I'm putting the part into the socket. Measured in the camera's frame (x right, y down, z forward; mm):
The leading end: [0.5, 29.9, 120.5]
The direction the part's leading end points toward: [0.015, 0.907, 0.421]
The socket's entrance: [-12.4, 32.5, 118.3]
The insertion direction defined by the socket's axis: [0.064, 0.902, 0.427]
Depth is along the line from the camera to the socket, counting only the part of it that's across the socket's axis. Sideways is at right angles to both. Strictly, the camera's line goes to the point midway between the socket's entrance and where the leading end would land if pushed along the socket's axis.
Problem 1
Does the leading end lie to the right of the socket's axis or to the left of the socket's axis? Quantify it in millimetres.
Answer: 13 mm right

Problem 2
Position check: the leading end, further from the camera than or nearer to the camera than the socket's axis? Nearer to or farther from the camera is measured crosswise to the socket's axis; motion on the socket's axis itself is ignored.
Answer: further

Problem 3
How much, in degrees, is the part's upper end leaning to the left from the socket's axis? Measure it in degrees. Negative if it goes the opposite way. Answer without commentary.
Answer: -2.8
